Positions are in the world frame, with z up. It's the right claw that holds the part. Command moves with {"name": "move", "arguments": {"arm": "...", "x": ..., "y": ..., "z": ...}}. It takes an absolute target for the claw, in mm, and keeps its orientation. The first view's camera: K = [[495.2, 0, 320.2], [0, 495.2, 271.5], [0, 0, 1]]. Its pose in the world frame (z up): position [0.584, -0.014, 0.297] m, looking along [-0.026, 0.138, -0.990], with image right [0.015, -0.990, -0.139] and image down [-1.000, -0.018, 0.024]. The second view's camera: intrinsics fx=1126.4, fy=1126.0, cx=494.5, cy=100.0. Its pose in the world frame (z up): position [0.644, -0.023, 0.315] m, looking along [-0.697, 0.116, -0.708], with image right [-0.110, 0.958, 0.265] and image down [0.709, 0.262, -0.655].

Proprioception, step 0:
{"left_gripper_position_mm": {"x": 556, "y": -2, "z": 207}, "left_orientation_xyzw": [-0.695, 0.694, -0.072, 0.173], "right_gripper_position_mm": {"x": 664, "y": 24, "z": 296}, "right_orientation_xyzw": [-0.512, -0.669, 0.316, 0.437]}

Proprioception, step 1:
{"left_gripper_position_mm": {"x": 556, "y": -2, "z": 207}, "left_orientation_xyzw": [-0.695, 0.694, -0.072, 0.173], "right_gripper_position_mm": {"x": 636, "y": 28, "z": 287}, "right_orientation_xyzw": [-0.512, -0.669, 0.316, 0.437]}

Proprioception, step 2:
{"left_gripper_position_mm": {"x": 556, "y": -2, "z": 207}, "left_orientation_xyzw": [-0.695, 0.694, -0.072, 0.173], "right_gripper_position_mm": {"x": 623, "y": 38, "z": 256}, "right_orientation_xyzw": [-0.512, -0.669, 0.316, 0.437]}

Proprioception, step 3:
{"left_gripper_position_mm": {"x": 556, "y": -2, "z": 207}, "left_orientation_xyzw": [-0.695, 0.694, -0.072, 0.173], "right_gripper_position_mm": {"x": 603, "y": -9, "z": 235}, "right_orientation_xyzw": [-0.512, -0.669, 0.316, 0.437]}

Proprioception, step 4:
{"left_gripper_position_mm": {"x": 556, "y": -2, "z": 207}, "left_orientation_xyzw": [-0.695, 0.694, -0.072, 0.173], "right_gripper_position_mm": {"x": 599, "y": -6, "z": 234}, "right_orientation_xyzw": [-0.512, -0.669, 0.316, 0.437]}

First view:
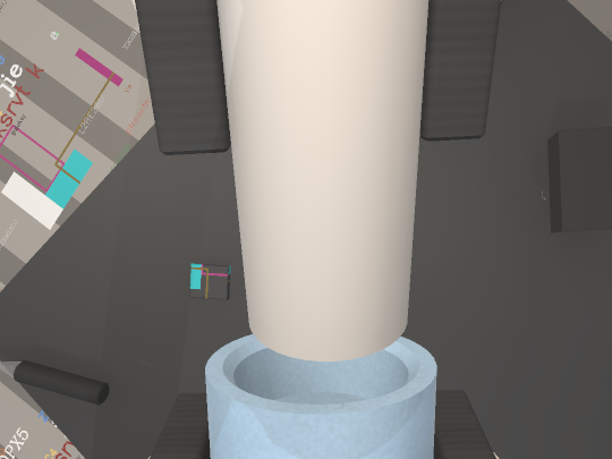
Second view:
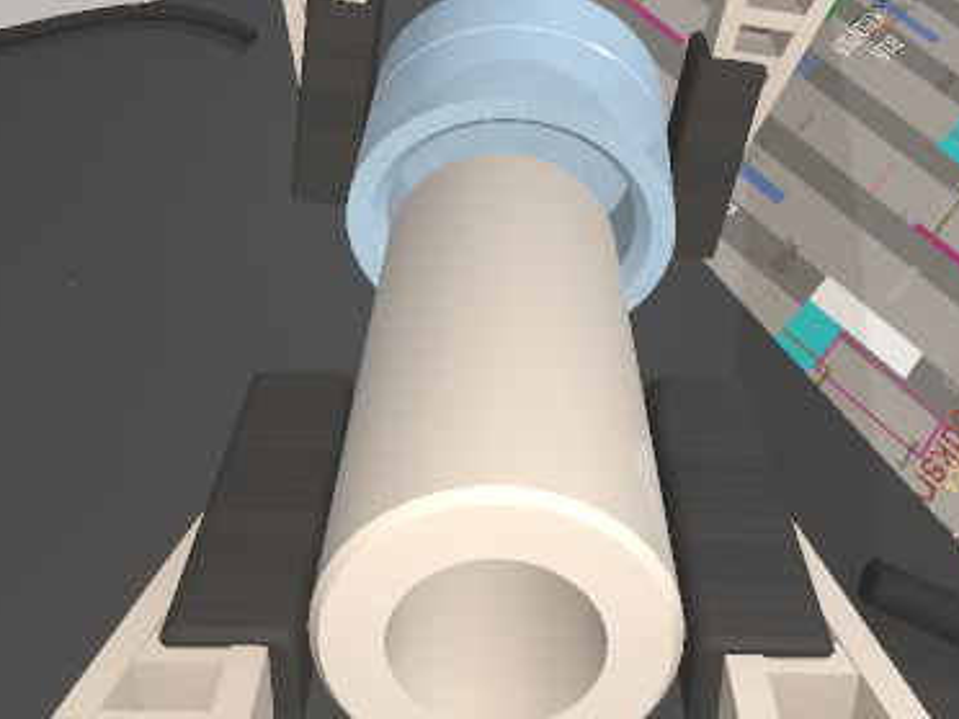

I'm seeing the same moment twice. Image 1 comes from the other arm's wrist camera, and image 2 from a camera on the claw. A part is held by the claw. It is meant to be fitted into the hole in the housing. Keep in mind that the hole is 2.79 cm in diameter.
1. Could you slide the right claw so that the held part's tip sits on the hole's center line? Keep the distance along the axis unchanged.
{"name": "move", "arguments": {"arm": "right", "x": 600, "y": -4, "z": 230}}
